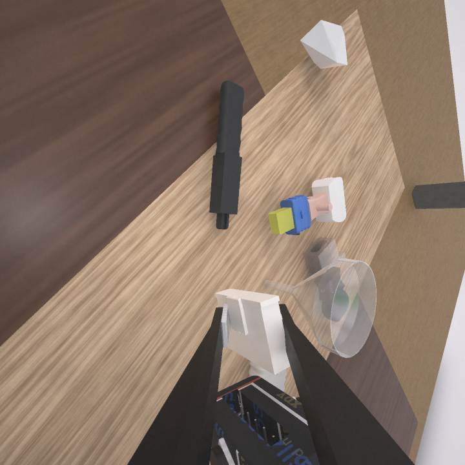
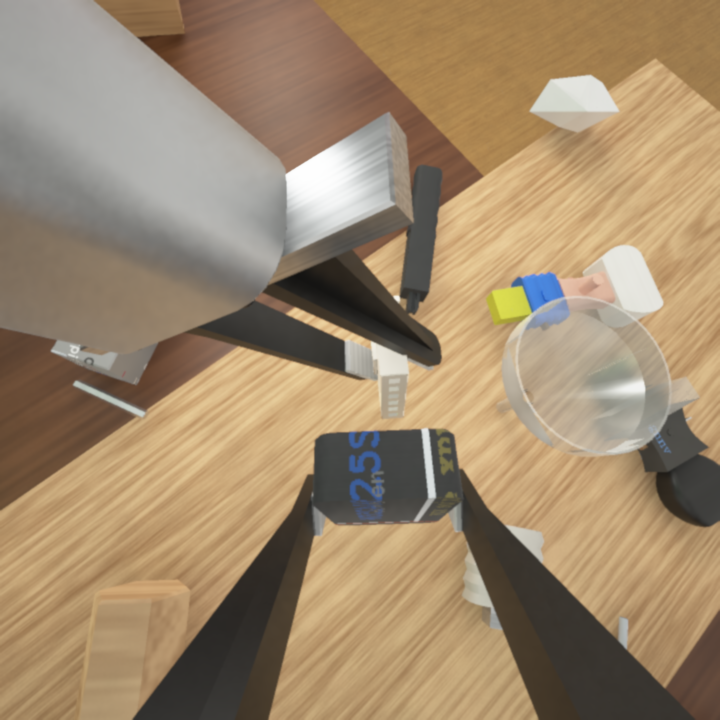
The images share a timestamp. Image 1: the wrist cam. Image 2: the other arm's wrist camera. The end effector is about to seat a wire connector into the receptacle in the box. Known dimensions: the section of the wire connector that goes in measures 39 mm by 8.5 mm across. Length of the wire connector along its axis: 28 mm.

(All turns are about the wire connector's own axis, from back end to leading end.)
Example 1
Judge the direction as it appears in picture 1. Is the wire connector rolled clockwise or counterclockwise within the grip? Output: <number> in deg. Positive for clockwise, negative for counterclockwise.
-32
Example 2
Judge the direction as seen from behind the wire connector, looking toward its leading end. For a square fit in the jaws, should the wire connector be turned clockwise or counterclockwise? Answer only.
Clockwise
